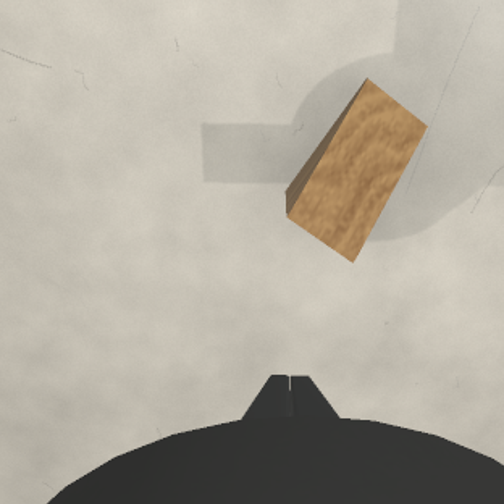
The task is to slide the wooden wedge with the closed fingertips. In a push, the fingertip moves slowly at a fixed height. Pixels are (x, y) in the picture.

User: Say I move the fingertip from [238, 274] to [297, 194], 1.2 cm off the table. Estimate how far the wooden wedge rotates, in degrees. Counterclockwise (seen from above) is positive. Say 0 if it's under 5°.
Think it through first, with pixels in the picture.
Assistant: In the picture, it goes mostly up.
The center of mass is at [345, 182].
The push's line passes left of the center of mass.
Pushing up, left of the center of mass, turns it clockwise.
Answer: -15
